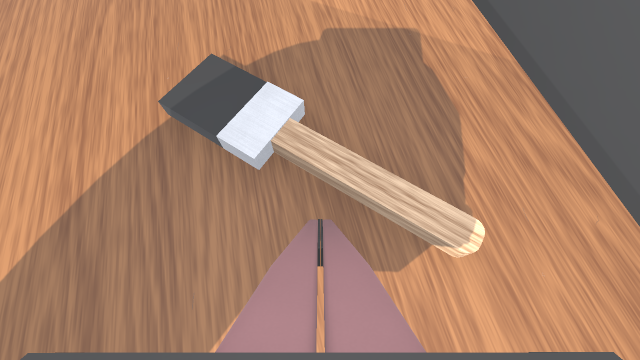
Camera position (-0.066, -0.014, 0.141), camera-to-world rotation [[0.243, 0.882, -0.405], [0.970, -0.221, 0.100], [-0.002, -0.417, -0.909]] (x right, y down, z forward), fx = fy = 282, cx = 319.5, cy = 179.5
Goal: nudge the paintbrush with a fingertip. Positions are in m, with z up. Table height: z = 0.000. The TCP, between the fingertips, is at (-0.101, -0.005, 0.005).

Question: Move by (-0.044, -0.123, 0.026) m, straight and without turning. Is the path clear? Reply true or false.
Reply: true
